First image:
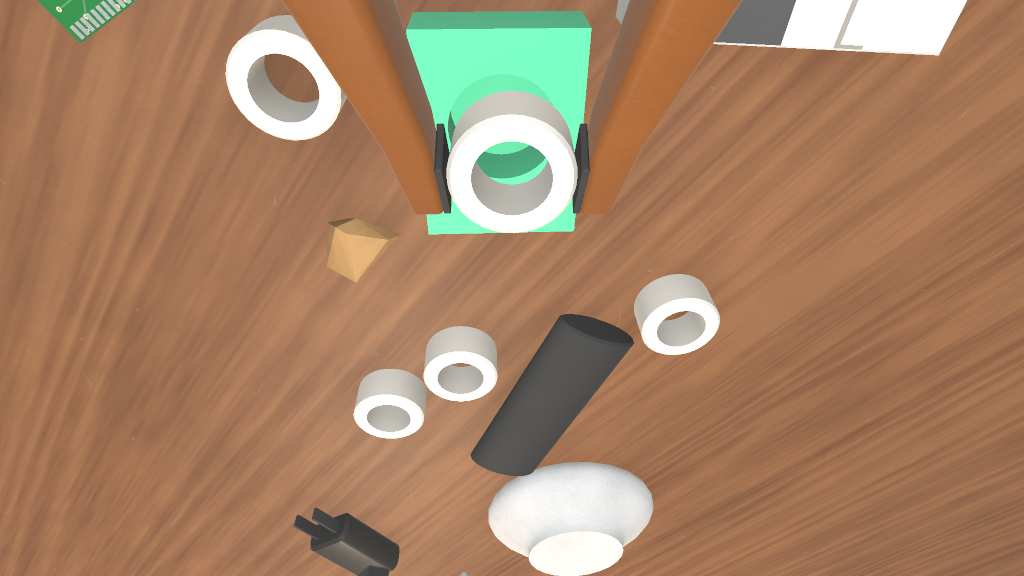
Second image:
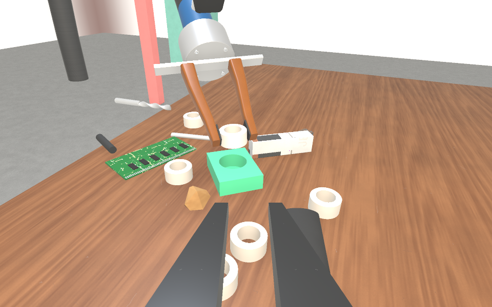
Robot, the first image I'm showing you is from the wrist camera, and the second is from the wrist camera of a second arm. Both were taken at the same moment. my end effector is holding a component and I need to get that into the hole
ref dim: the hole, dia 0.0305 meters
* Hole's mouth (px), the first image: (502, 129)
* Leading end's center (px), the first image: (511, 150)
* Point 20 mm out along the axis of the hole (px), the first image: (505, 162)
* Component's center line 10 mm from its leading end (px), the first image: (511, 169)
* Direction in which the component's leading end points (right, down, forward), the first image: [0.00, -0.63, 0.78]
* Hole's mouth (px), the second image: (232, 161)
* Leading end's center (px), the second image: (233, 142)
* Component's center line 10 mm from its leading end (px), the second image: (233, 133)
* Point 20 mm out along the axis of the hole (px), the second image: (232, 145)
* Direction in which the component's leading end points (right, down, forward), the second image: [0.02, 0.86, 0.51]
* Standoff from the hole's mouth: 22 mm
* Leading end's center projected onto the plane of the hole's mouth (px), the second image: (233, 159)
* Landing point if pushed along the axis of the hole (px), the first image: (508, 116)
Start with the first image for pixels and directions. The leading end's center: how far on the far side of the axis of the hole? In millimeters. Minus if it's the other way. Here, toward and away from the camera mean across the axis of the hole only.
-4
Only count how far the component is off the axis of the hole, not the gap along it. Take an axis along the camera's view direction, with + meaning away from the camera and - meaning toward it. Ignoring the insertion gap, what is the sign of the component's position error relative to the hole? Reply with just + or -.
-
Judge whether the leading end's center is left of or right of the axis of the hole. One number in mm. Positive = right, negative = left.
2
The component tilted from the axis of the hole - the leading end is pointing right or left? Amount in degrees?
2° right
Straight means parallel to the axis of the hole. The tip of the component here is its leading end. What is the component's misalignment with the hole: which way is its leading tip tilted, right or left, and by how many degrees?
Right, 2 degrees
